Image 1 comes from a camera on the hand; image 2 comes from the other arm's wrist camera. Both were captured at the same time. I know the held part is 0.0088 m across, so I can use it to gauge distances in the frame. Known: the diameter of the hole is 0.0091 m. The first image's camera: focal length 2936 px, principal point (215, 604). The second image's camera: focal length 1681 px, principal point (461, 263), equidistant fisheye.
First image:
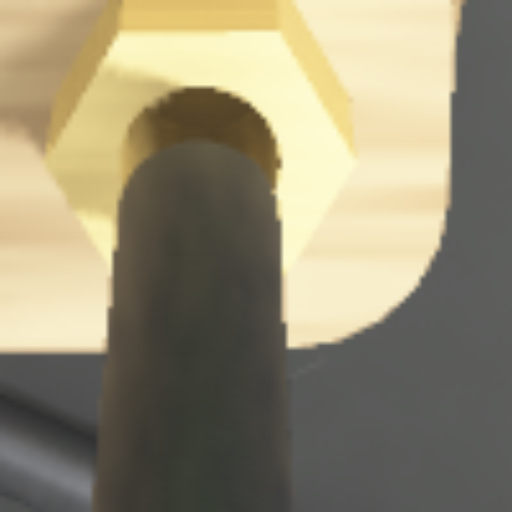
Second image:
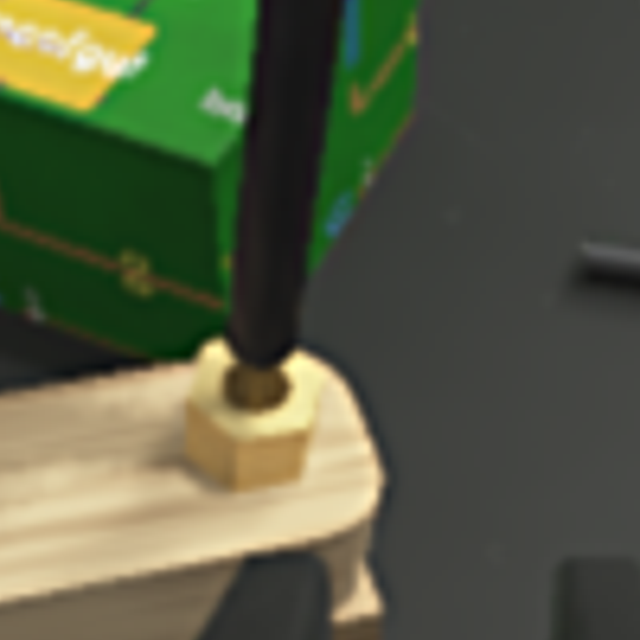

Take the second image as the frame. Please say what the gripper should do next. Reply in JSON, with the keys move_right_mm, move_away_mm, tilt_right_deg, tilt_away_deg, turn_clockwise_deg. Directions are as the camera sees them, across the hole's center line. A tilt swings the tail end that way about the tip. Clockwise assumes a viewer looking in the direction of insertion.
{"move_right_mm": 0.0, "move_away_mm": 0.1, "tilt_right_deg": 0, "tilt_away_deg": 0, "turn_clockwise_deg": 0}
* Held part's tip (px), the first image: (198, 219)
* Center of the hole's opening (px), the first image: (200, 163)
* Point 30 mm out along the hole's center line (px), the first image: (196, 384)
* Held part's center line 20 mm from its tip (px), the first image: (195, 371)
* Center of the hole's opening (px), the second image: (256, 385)
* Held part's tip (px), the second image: (261, 341)
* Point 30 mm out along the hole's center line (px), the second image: (275, 211)
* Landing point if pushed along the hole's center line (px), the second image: (256, 386)
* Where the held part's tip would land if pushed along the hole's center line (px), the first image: (199, 164)
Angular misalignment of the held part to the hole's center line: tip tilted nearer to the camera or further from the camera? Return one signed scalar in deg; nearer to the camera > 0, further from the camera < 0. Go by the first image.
0.0
